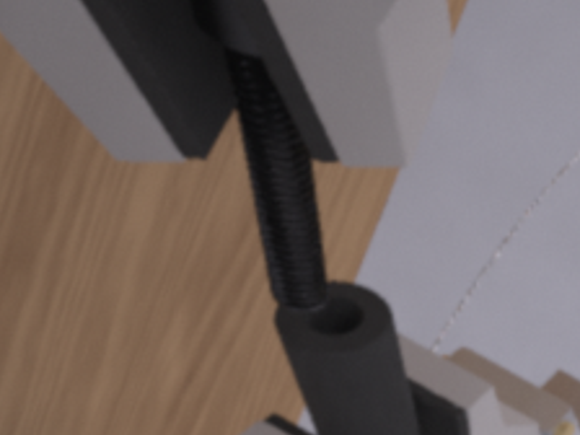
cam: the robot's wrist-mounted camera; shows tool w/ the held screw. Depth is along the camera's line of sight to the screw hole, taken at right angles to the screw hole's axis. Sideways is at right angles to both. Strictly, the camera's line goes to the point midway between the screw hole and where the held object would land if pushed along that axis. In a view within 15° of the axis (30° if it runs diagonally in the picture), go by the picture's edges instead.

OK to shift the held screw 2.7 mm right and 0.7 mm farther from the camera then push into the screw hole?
Not yet. Tilt the held screw's tail end 7.3° left, pivoting on its tip. Then make that move, and slide it straight in.
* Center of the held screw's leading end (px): (300, 296)
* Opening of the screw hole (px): (333, 315)
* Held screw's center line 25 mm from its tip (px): (265, 69)
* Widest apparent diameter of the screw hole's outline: 61 px
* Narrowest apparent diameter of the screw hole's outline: 39 px
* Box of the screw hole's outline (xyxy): [303, 296, 364, 335]
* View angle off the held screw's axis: 50.4°
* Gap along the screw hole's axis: 4.0 mm
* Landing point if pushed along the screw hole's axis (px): (310, 323)
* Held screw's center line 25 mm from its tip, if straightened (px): (225, 71)
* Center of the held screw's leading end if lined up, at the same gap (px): (325, 288)
